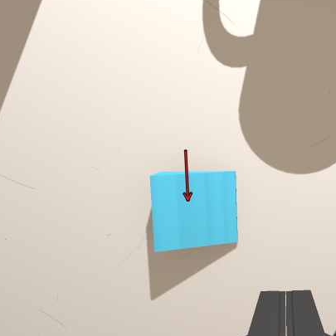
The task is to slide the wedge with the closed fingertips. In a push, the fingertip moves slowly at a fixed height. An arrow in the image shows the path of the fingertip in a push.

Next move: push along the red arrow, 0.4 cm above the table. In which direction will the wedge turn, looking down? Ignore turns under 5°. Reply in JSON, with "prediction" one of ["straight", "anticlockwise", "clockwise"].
{"prediction": "straight"}

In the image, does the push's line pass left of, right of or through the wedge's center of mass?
Through it

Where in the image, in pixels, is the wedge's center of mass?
(187, 209)

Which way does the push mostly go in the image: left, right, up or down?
down

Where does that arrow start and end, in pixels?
From (185, 150) to (187, 200)
